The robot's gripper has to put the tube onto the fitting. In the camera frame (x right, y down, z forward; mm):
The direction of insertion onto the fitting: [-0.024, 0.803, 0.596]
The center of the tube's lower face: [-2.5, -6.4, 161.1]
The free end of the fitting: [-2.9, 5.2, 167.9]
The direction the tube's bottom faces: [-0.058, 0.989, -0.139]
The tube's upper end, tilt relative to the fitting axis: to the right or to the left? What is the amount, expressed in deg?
2° right
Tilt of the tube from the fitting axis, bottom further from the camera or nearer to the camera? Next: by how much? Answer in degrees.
45° nearer
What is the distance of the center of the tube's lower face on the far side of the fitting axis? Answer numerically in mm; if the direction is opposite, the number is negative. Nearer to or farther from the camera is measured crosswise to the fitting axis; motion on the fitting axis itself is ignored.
1.4
